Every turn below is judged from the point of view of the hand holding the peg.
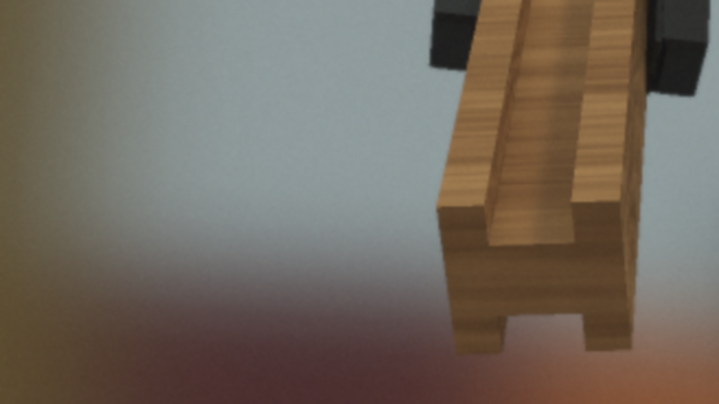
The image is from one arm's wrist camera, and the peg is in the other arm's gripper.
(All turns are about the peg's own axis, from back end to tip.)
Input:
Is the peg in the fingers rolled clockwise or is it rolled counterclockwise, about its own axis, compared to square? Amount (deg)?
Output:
11.6° clockwise
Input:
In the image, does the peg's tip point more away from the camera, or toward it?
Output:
toward
